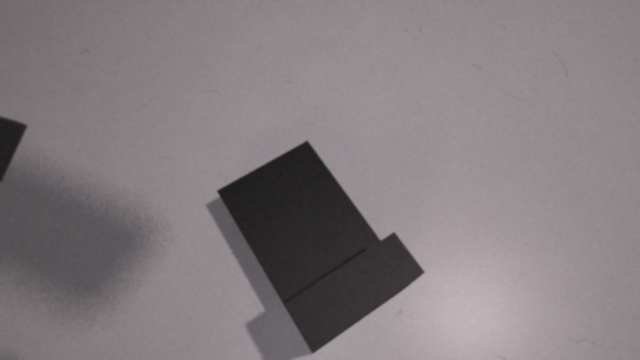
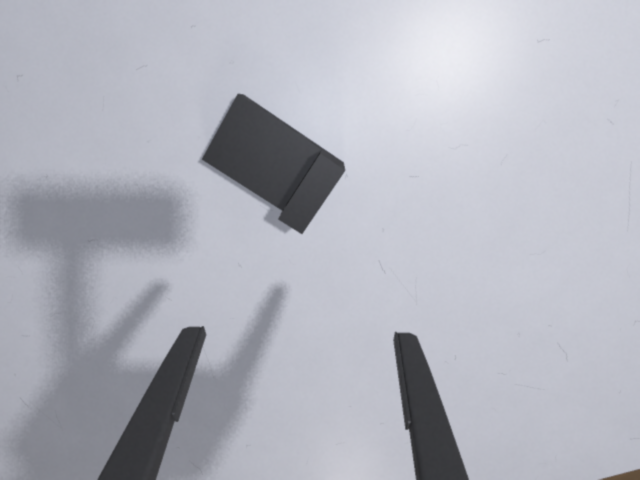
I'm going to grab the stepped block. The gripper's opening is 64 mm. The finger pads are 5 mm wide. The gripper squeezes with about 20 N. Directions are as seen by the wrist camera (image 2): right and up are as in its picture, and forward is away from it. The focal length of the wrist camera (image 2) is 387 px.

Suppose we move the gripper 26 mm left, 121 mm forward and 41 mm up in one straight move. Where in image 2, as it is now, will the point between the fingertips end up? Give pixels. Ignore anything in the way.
[269, 225]

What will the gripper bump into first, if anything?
Nothing
